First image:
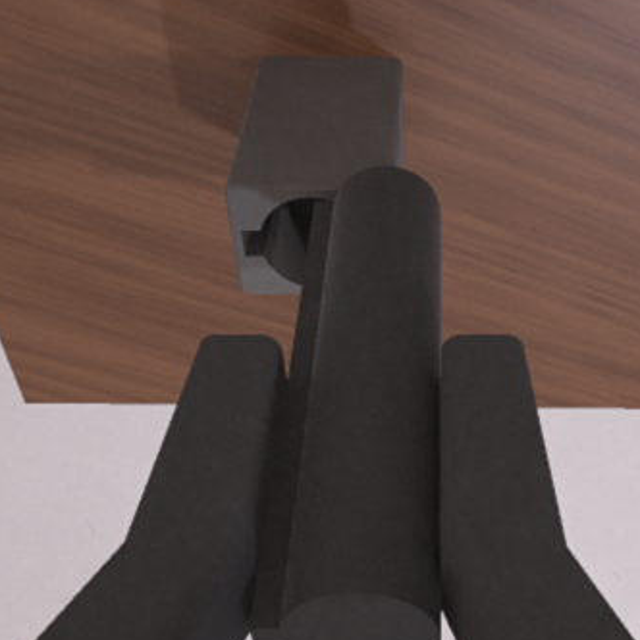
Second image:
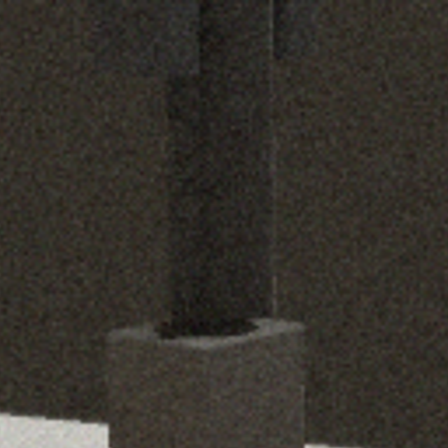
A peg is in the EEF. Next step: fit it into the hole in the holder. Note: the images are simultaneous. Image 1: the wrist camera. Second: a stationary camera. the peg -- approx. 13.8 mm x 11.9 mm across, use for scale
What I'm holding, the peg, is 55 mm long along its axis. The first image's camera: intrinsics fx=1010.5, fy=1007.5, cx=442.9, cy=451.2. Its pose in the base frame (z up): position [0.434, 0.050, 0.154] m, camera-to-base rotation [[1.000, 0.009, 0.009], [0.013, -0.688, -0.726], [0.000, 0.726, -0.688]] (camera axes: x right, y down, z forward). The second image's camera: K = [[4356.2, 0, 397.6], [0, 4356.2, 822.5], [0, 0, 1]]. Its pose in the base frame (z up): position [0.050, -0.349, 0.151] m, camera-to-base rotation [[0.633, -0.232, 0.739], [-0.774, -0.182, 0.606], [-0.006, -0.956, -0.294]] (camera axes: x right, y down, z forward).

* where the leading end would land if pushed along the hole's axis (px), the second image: [225, 313]
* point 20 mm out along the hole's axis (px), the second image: [201, 154]

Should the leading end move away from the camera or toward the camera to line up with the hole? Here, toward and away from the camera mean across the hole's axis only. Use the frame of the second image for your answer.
toward

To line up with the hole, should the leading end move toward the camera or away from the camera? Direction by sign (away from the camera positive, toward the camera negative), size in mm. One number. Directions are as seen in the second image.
-9.1
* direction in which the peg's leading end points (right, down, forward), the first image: [0.00, -0.73, 0.69]
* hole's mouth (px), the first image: [314, 244]
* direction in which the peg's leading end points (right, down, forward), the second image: [0.00, 0.96, 0.29]
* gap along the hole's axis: 0.2 mm
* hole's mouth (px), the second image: [205, 328]
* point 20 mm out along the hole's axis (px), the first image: [296, 361]
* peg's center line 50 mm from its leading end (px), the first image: [363, 581]
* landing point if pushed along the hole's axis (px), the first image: [387, 212]
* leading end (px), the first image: [387, 213]
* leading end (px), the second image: [225, 311]
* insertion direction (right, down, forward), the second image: [0.01, 0.96, 0.29]
